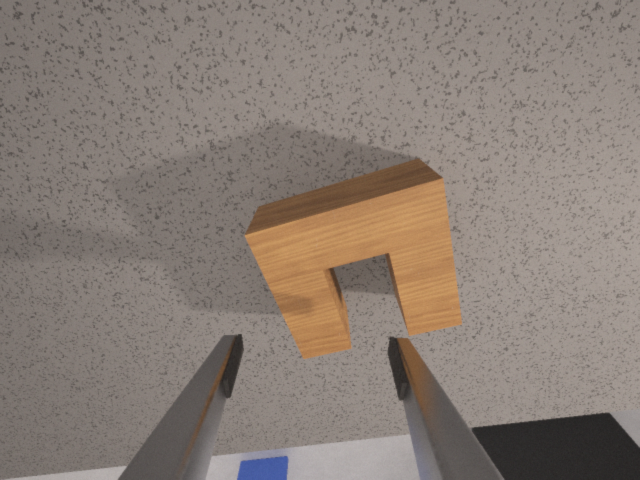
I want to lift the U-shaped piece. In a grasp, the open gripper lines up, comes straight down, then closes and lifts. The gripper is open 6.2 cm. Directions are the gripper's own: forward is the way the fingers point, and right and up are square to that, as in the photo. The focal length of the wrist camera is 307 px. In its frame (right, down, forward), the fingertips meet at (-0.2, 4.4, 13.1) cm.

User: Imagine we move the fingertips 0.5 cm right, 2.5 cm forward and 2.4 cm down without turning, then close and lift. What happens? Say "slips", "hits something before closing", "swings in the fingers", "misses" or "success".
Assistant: success

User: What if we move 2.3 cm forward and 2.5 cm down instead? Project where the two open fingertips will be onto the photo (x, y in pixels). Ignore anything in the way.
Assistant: (257, 342) and (374, 344)

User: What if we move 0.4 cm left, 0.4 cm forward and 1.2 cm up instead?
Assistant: (232, 312) and (379, 314)
